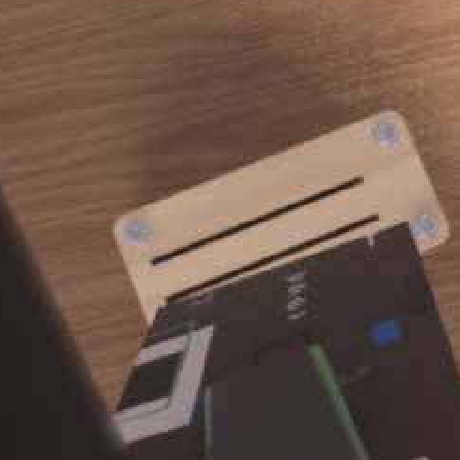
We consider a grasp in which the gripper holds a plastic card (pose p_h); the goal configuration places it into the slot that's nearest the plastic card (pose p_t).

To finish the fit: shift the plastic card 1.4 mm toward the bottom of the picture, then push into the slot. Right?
No. That move goes the wrong way. Swing the plastic card's tail end 6 degrees right and 20 degrees toward the top of the picture, pivoting on its tip. Shift the plastic card 1.4 mm toward the top of the picture. Then guide it straight in.
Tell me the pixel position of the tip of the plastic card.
[279, 267]
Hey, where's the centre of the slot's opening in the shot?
[271, 258]
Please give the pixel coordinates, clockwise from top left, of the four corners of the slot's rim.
[166, 296], [374, 213], [377, 220], [169, 303]
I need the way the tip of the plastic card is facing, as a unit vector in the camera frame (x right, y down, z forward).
[0.14, -0.27, 0.95]
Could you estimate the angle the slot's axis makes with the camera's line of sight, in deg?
3 degrees
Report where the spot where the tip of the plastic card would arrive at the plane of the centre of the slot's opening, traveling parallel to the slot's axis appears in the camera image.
[270, 264]
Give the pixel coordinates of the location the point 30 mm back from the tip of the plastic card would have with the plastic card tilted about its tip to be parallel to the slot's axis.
[290, 270]
